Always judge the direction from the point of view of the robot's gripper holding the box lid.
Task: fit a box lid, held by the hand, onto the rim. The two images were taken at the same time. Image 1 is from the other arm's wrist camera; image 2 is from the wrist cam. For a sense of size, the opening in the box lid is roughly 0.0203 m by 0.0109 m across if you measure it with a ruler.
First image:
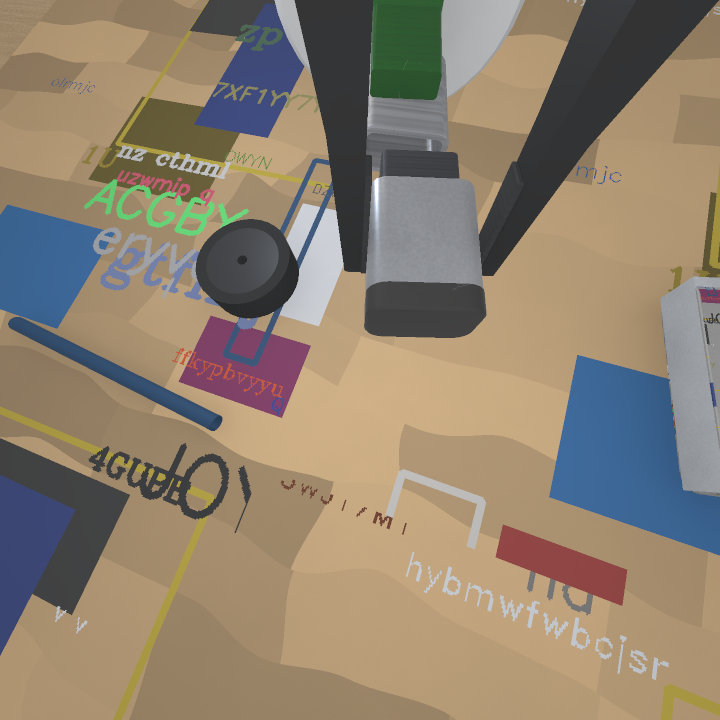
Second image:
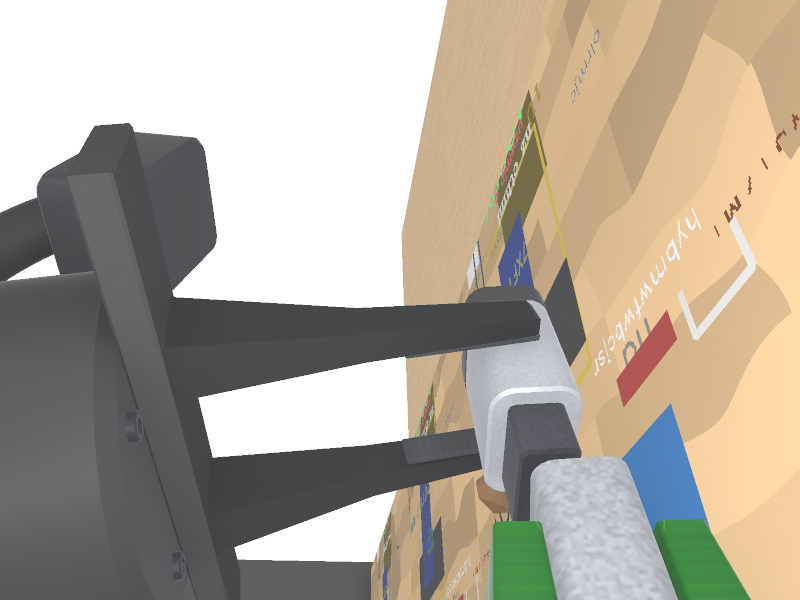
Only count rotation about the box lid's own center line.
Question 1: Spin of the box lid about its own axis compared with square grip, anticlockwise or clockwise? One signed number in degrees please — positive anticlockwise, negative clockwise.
5

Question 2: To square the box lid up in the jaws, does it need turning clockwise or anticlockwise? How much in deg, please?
clockwise, 5 deg
